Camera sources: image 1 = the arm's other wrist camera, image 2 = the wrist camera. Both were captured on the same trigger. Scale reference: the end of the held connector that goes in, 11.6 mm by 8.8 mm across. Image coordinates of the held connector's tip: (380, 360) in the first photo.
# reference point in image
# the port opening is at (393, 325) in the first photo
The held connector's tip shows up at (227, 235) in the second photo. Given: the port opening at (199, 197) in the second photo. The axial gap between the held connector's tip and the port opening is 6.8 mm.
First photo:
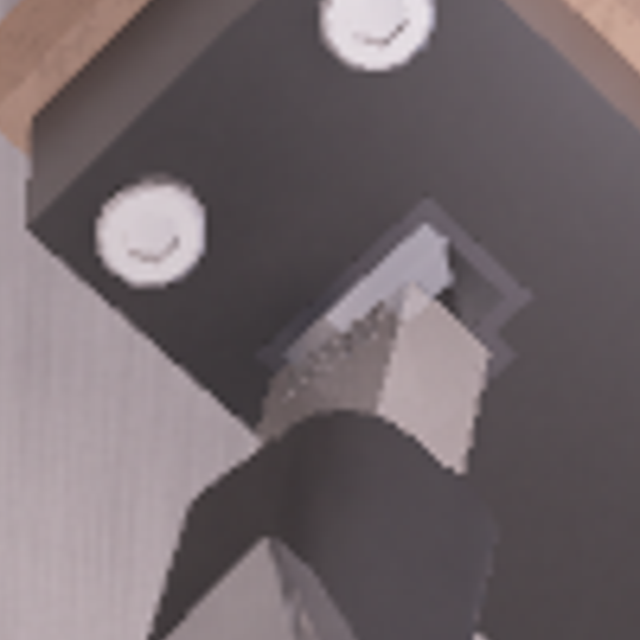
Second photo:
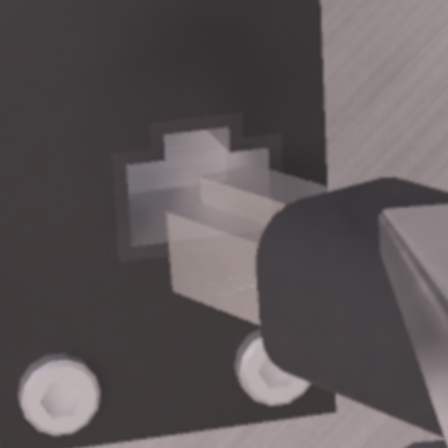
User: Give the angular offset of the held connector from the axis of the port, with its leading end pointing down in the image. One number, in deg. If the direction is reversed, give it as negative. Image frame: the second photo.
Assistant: 3
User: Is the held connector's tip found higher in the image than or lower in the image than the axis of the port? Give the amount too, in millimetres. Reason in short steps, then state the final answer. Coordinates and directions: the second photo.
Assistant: Leading end at (227, 235), port at (199, 197)
Gap along the axis ≈ 6.8 mm
Pushed straight in, it lands at (206, 211)
Its miss has a component of 14.4 px down in the image
Scale that way ≈ 11.5 px/mm
Offset = 14.4 / 11.5 = 1.3 mm
So: Lower, 1.3 mm
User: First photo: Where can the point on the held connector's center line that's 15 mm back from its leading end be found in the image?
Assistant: (338, 522)
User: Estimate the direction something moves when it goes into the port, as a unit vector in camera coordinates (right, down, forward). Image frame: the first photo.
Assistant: [0.10, -0.45, 0.89]
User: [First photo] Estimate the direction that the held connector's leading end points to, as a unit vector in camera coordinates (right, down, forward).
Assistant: [0.30, -0.66, 0.69]
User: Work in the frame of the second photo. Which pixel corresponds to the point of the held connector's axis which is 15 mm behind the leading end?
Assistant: (340, 274)
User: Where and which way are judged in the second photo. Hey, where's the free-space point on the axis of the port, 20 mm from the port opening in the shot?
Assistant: (264, 269)
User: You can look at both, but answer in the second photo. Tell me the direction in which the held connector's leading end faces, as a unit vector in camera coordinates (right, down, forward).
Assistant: [-0.52, -0.19, 0.84]
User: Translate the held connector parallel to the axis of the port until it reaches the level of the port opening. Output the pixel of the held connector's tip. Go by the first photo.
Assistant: (372, 318)
